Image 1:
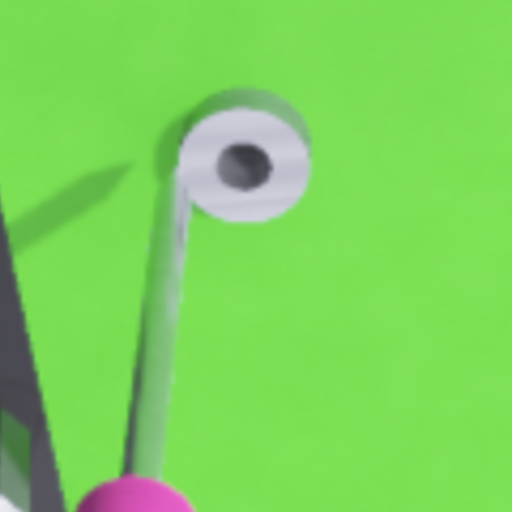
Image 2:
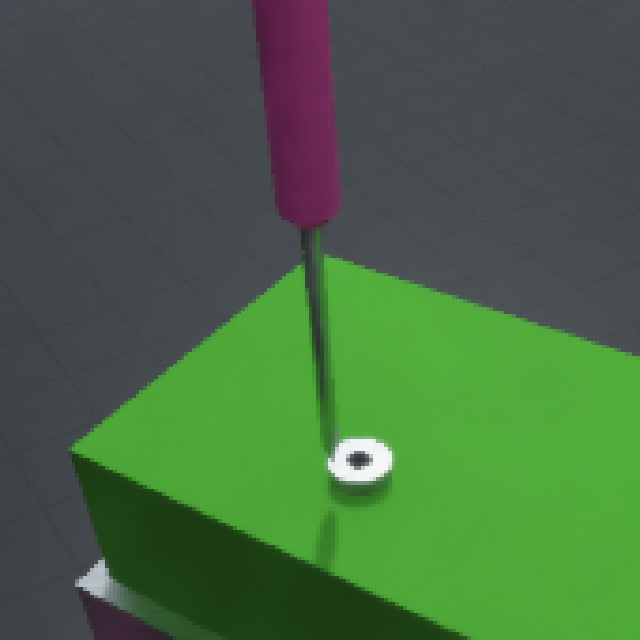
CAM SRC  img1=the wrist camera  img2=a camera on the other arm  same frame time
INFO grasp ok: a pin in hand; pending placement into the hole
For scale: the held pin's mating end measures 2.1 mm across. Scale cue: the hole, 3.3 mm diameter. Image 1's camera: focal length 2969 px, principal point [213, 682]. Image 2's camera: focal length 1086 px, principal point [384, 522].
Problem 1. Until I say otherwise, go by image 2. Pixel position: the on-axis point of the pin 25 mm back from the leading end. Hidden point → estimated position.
[315, 279]
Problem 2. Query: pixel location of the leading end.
[332, 463]
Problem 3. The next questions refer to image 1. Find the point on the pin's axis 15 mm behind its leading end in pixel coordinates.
[158, 318]
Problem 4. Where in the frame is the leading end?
[175, 170]
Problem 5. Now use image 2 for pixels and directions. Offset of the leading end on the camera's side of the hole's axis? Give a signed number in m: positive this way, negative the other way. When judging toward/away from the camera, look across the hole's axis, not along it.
0.0022
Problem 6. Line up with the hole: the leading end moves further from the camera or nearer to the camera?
further
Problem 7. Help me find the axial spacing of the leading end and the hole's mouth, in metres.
0.0017
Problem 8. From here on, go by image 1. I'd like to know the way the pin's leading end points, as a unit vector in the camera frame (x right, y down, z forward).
[0.05, -0.66, 0.75]
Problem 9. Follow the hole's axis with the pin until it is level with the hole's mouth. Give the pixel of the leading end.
[177, 154]
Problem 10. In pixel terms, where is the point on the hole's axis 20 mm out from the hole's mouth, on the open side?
[227, 366]
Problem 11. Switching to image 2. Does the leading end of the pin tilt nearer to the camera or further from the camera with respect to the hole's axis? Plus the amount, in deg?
0.0°
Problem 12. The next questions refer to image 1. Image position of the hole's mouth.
[243, 166]
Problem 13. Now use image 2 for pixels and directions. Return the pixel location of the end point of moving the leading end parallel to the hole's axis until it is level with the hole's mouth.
[333, 474]
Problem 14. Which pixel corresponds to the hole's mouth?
[359, 459]
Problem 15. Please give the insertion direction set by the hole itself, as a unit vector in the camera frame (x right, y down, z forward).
[0.03, 0.71, 0.71]
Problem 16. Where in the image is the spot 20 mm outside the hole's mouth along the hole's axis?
[349, 320]
